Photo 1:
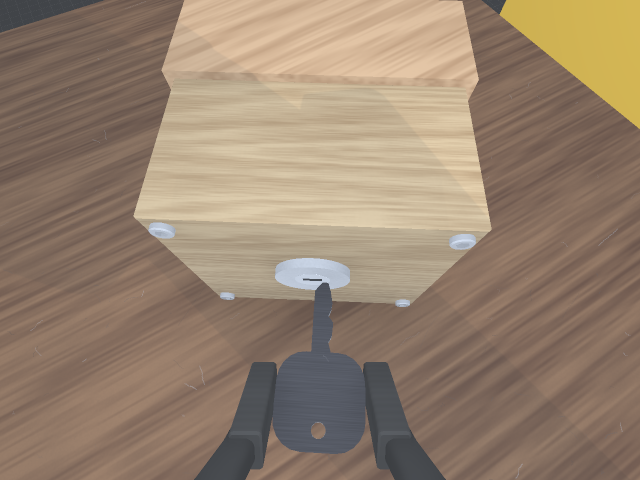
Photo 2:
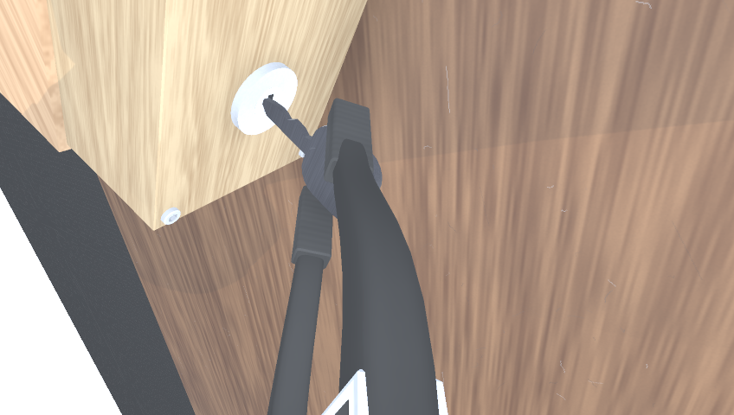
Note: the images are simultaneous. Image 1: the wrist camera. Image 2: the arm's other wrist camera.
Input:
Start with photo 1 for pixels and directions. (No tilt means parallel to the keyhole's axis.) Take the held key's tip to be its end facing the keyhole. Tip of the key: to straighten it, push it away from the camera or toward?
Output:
Toward
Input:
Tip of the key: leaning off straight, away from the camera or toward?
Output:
Away
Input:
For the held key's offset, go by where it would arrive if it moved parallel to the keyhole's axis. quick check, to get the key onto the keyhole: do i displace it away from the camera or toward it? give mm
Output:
away from the camera, 5.9 mm
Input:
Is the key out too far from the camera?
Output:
No
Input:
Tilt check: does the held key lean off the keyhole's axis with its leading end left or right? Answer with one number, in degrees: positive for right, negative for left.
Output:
1
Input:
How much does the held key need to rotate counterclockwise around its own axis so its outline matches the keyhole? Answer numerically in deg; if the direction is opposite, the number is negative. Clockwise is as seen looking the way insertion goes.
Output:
0
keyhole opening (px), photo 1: [312, 279]
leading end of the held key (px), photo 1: [325, 283]
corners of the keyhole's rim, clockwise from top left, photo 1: [302, 278], [322, 279], [322, 281], [302, 280]
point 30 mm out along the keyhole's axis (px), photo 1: [307, 369]
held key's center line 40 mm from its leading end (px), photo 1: [318, 417]
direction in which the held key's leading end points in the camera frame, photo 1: [0.05, -0.87, 0.50]
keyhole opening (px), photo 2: [268, 102]
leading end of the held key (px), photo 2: [265, 100]
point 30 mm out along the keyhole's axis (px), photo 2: [333, 156]
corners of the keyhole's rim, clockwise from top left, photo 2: [268, 95], [274, 93], [269, 110], [264, 112]
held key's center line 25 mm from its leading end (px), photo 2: [316, 151]
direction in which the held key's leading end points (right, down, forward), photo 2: [-0.68, -0.68, 0.26]
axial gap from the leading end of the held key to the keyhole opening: 3.1 mm
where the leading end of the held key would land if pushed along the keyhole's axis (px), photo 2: [259, 95]
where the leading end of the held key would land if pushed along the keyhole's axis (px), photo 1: [325, 275]
